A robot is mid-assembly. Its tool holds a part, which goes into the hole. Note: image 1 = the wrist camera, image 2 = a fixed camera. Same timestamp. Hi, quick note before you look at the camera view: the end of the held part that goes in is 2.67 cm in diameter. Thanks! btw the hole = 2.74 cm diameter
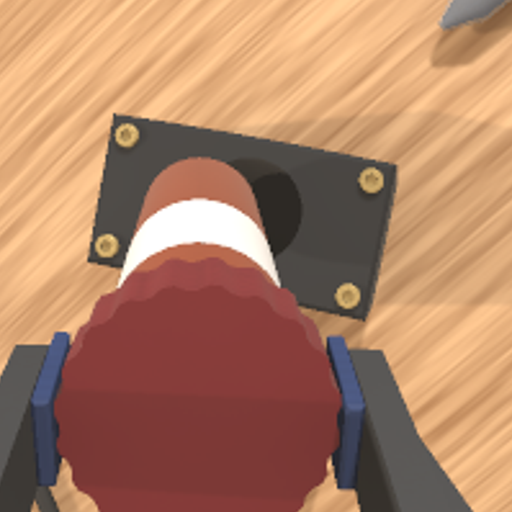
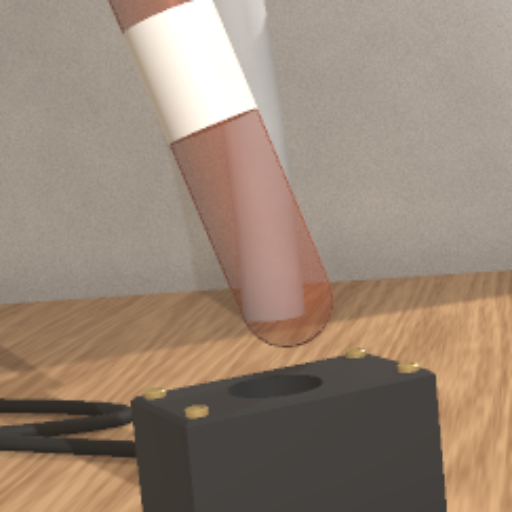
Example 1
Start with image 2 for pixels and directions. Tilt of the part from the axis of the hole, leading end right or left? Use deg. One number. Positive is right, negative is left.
17.3

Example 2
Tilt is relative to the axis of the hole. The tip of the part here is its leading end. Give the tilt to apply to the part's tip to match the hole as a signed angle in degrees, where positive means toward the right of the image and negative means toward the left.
-17.3°

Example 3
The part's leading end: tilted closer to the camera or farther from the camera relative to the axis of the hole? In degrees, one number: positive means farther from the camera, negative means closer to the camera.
-3.4

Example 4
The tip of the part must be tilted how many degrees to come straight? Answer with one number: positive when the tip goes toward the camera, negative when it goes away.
-3.4°

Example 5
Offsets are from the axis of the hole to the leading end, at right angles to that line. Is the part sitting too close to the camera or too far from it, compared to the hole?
Too far
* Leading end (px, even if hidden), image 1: (200, 203)
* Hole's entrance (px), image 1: (249, 210)
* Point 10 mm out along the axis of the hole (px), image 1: (242, 209)
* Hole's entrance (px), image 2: (274, 385)
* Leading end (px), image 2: (304, 343)
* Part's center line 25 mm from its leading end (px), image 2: (269, 261)
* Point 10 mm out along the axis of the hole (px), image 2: (271, 350)
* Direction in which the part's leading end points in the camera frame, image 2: [0.38, 0.92, 0.05]
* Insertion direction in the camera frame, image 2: [0.09, 0.99, 0.10]
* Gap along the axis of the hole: 10.3 mm
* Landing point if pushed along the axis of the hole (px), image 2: (307, 378)
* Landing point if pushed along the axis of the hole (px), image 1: (208, 204)

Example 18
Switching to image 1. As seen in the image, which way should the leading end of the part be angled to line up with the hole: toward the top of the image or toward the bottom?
bottom

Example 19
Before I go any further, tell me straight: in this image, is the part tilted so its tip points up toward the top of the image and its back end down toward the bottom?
Yes
